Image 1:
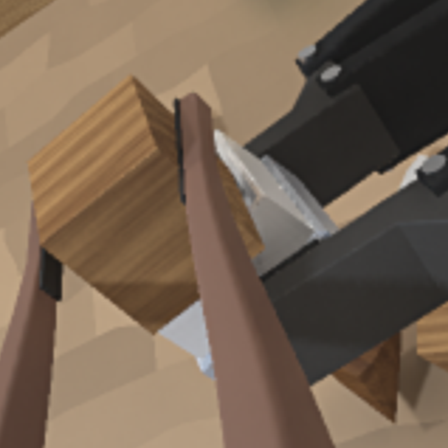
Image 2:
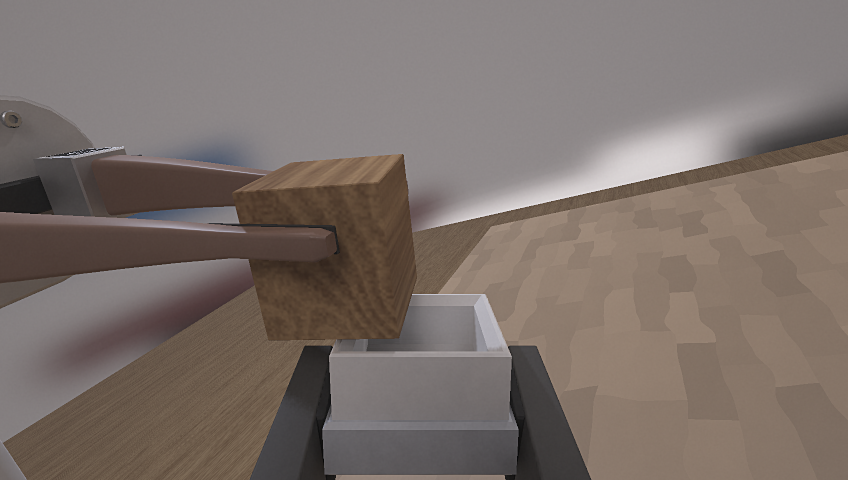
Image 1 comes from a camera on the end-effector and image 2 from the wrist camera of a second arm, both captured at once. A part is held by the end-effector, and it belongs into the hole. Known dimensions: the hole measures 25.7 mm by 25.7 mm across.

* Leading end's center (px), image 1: (193, 248)
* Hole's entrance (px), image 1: (184, 222)
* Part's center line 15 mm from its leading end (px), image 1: (139, 201)
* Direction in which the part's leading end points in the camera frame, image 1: [0.65, 0.60, 0.47]
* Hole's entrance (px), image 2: (420, 318)
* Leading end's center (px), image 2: (350, 306)
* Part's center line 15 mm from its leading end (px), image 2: (339, 239)
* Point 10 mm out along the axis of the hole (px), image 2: (420, 273)
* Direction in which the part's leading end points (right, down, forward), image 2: [0.10, 0.94, 0.34]
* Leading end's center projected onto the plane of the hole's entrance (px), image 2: (351, 319)
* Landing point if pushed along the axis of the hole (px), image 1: (205, 256)
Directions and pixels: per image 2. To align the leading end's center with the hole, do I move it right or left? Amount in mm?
14.6 mm right
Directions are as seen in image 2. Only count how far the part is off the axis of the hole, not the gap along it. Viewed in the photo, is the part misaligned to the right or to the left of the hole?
Left
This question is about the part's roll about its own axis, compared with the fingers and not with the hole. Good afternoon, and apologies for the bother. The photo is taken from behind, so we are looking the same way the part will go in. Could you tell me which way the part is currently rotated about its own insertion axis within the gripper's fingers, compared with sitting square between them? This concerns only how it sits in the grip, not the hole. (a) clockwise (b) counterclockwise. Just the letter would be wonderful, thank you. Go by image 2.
b
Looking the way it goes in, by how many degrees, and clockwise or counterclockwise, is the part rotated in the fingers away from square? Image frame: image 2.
It's rotated 12° counterclockwise away from square.
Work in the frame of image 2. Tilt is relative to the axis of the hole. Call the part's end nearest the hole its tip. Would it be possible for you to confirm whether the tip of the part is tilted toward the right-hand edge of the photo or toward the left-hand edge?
It is tilted toward the right-hand edge.
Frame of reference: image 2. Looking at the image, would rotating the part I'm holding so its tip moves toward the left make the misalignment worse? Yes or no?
No
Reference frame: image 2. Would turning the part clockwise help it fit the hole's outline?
No.
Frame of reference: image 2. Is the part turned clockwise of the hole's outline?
Yes.
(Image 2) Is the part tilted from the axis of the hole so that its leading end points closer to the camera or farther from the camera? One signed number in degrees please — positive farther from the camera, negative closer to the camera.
7
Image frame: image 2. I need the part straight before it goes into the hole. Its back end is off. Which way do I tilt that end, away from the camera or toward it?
Away from the camera.
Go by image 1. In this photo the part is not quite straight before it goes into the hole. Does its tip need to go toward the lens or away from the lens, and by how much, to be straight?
Toward the lens, 7°
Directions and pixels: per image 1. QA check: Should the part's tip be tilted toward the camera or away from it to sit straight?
The tip should be tilted 7° toward the camera.
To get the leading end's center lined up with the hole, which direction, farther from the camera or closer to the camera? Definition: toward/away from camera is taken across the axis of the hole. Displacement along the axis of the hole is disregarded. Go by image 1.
Farther
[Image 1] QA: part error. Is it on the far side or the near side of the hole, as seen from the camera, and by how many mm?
Near side, 14.2 mm
